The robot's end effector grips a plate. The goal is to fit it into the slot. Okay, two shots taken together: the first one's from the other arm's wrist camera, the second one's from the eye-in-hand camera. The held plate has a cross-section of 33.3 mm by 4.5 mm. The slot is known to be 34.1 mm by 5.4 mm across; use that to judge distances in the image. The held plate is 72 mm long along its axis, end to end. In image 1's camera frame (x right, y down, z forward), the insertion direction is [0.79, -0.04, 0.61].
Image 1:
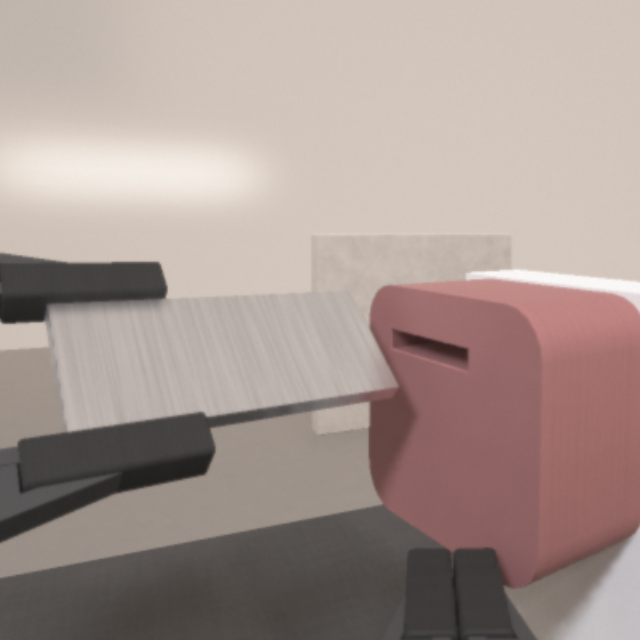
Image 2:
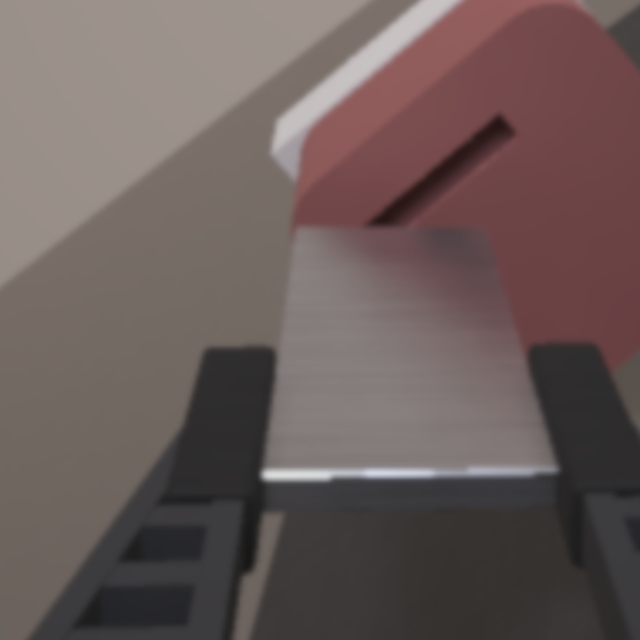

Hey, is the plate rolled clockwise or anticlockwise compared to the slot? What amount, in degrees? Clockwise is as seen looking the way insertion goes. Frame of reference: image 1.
Clockwise, 41 degrees

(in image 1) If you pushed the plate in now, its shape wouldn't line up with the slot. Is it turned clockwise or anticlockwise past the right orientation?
It's turned clockwise past it.

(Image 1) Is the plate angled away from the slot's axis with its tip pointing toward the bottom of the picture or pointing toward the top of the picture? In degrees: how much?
Down, 1 degree

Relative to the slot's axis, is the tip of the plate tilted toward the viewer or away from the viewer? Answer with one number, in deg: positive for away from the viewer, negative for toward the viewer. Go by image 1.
1

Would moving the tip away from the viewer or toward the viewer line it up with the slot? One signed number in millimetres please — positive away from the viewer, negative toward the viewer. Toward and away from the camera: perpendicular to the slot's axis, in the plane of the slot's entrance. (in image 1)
-10.2

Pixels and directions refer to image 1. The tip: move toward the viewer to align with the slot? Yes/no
Yes

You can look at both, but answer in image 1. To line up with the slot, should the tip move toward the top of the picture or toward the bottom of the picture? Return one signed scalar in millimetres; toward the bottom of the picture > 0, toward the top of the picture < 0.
3.8
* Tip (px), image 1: (370, 341)
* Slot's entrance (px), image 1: (426, 348)
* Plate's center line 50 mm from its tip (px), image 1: (172, 361)
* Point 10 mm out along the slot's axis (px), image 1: (394, 353)
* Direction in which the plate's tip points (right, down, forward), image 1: [0.78, -0.02, 0.62]
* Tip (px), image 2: (390, 239)
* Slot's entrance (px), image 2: (438, 183)
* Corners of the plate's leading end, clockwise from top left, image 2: (296, 227), (485, 226), (484, 251), (296, 252)
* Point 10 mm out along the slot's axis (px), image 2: (442, 204)
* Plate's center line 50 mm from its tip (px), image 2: (402, 389)
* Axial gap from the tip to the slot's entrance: 10.4 mm
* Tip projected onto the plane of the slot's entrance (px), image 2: (388, 215)
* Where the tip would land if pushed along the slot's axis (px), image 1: (403, 337)
